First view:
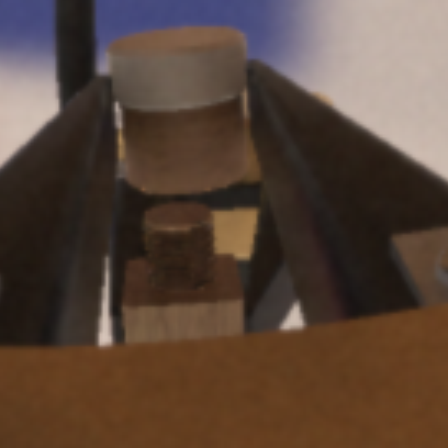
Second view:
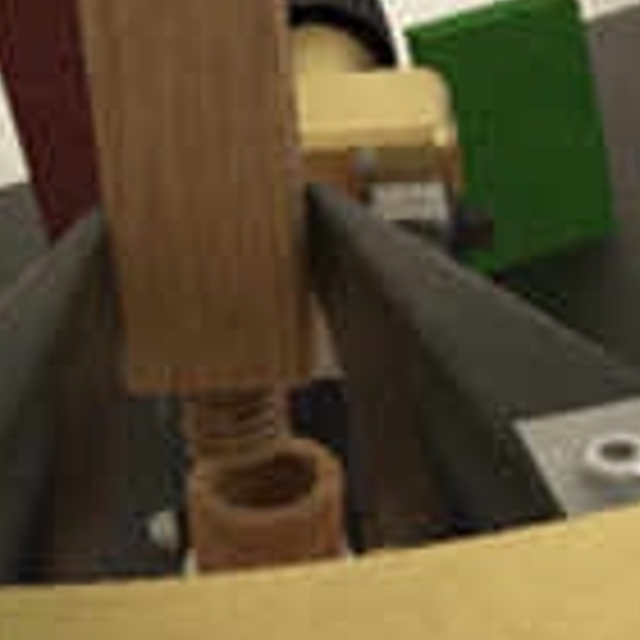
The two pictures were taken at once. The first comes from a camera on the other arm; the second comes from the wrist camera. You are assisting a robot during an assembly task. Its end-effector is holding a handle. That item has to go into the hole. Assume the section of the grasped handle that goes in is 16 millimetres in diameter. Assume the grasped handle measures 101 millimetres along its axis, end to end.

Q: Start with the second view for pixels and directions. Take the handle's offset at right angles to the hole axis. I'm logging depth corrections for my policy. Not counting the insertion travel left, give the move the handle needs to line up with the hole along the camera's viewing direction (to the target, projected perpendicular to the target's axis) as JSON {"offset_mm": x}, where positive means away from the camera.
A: {"offset_mm": 7}
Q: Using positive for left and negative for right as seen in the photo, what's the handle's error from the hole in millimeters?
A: +4 mm
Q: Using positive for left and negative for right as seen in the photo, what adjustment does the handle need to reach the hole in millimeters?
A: -4 mm
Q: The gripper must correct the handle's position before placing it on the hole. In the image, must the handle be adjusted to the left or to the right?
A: To the right
